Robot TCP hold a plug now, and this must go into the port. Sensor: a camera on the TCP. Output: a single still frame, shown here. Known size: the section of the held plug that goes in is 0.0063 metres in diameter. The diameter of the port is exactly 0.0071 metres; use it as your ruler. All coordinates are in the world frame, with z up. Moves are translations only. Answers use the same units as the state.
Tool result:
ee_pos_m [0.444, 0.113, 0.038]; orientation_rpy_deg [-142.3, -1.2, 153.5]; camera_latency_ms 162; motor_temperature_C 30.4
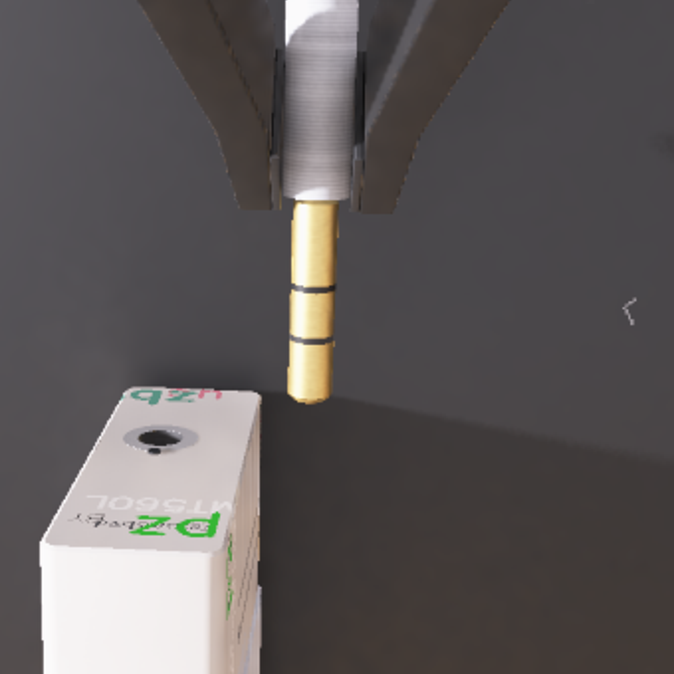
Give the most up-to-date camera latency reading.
162 ms

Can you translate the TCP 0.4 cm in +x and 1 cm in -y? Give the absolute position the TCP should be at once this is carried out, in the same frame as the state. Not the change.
[0.448, 0.103, 0.038]
